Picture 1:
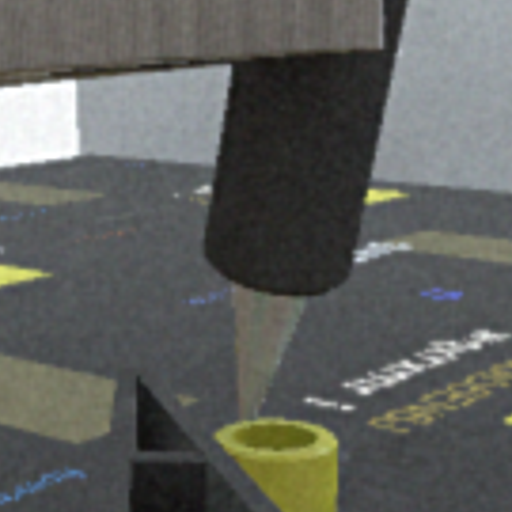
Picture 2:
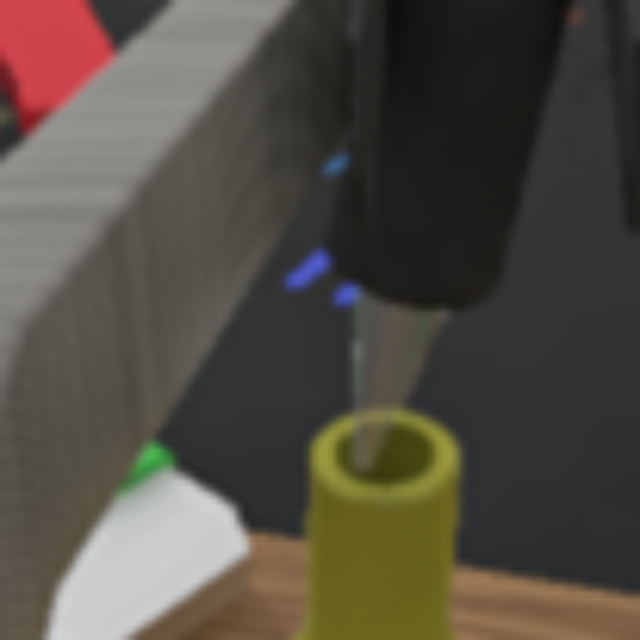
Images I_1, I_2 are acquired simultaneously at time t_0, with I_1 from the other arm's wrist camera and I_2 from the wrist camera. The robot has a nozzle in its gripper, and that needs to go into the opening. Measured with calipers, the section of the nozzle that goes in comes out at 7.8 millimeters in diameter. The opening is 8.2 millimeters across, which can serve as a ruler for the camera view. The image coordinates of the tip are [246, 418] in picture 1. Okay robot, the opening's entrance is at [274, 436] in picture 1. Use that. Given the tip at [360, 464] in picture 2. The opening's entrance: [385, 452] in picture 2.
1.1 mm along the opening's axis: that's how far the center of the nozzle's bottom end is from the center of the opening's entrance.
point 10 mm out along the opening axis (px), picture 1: [275, 333]
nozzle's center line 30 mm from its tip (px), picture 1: [301, 123]
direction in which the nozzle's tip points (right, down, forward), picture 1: [-0.14, 0.91, 0.40]
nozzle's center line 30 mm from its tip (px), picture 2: [452, 104]
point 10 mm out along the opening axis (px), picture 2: [390, 346]
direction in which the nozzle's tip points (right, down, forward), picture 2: [-0.25, 0.95, 0.18]
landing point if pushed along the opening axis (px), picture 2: [360, 476]
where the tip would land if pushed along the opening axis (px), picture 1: [246, 429]
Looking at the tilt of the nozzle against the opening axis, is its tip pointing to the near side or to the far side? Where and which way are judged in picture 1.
far side
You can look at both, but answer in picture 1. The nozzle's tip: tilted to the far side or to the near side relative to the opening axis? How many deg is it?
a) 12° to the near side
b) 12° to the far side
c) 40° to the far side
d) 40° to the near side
b
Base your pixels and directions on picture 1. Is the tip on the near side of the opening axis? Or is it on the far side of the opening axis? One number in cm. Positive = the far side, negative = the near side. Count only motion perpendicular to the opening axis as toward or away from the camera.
0.22
